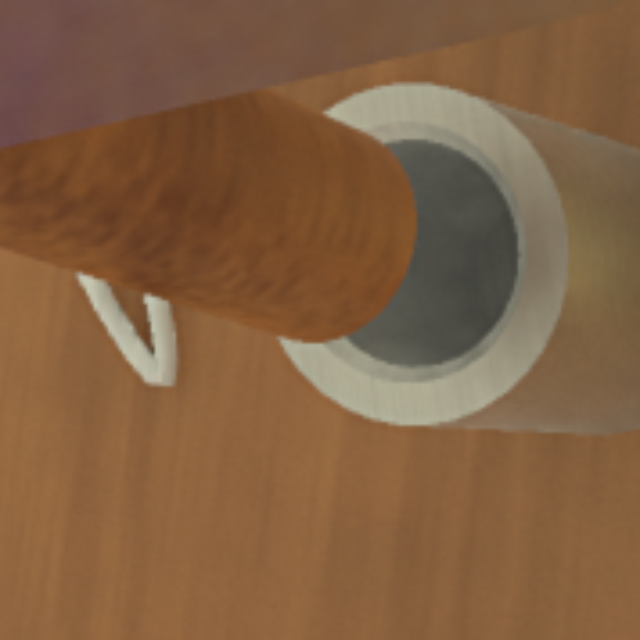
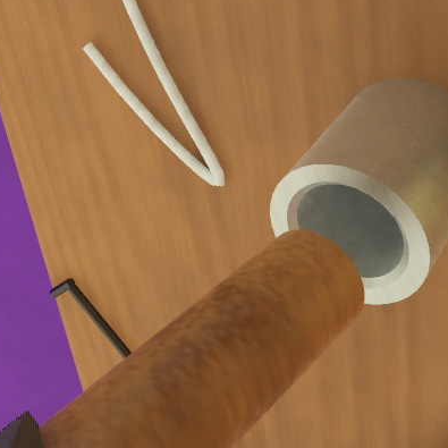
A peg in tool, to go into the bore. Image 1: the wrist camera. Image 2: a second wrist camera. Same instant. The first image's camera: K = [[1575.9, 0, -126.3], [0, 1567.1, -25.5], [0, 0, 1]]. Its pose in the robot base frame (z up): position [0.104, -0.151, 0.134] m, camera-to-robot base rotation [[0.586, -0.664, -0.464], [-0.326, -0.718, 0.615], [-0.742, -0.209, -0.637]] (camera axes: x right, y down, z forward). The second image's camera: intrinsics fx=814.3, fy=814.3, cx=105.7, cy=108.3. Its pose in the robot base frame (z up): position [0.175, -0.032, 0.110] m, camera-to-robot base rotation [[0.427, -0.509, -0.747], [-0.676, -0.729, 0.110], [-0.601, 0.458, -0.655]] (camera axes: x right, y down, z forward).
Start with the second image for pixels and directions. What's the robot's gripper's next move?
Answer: Swing the peg's tail end 8 degrees right and 4 degrees away from the camera, pivoting on its leading end. Then guide it straight in.
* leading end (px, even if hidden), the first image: [328, 236]
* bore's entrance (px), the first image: [400, 250]
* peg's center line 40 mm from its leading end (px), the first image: [98, 147]
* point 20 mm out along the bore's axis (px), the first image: [311, 233]
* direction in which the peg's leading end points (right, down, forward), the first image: [0.77, 0.33, 0.55]
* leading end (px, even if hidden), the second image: [318, 275]
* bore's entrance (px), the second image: [345, 236]
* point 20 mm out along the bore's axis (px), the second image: [311, 282]
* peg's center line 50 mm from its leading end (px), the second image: [192, 389]
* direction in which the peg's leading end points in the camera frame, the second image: [0.68, -0.34, 0.65]
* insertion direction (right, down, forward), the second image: [0.60, -0.46, 0.66]
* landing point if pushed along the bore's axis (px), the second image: [346, 236]
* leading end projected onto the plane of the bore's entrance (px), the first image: [403, 250]
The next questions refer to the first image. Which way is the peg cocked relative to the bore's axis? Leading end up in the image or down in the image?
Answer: down
